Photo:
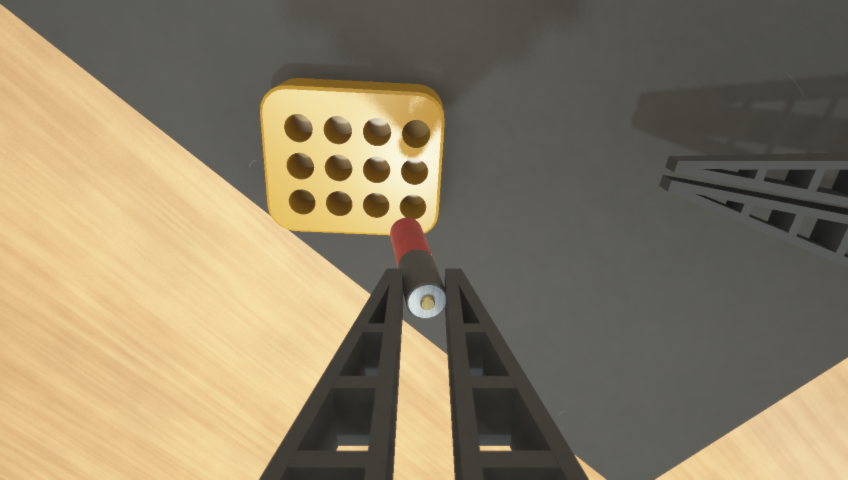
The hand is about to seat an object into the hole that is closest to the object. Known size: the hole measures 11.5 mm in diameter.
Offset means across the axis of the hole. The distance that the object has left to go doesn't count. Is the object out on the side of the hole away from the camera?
Yes
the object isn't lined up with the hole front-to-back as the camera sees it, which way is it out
back, away from the camera
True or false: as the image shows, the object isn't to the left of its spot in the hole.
False
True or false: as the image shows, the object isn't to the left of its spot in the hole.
False
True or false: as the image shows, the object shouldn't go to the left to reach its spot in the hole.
True
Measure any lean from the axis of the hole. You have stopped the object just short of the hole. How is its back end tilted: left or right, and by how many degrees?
Right, 9°
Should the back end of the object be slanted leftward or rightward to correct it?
It should be slanted leftward.
